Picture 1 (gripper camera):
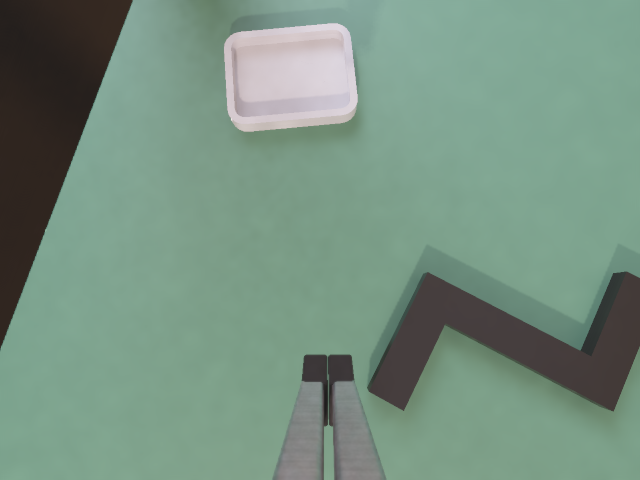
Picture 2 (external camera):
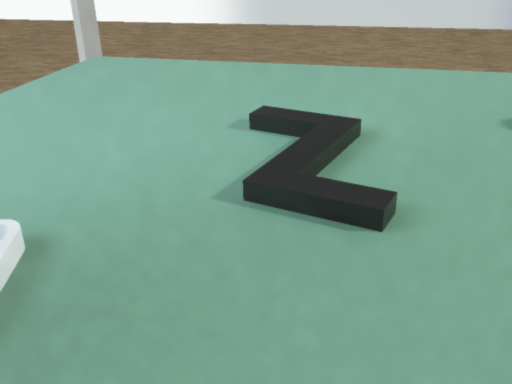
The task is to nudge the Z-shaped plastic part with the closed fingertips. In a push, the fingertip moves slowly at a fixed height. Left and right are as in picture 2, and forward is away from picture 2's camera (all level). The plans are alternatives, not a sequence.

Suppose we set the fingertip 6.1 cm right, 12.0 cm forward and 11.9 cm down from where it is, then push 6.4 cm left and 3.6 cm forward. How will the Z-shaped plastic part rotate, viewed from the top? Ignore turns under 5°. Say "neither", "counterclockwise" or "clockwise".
counterclockwise

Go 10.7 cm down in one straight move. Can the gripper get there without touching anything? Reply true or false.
true

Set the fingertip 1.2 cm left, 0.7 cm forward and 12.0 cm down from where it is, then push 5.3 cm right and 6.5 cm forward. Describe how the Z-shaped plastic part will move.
It slides, and turns counterclockwise by about 25° (seen from above).

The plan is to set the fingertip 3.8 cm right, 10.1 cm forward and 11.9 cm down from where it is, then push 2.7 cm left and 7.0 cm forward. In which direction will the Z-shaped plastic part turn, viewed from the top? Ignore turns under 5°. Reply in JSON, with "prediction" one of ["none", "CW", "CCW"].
{"prediction": "CCW"}

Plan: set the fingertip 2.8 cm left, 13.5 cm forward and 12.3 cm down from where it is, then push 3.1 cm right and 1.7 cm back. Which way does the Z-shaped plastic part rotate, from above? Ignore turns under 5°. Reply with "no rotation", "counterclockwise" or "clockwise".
no rotation

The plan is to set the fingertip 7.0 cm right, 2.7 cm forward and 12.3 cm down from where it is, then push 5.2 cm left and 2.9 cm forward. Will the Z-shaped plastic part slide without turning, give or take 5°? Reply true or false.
false

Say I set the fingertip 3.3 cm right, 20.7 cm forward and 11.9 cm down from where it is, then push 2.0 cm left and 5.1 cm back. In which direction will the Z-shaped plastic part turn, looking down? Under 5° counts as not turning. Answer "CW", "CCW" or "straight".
straight

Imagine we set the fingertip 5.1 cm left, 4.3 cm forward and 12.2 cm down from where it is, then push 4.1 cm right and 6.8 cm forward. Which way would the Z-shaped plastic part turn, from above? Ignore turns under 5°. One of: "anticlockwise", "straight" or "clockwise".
straight

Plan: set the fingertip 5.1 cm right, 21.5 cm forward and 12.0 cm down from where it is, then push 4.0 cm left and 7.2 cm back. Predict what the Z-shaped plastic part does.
It slides along with almost no turn.
